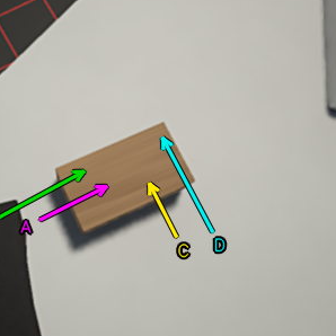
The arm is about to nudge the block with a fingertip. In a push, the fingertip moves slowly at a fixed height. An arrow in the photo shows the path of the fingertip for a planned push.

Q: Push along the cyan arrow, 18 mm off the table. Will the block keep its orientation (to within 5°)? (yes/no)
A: no
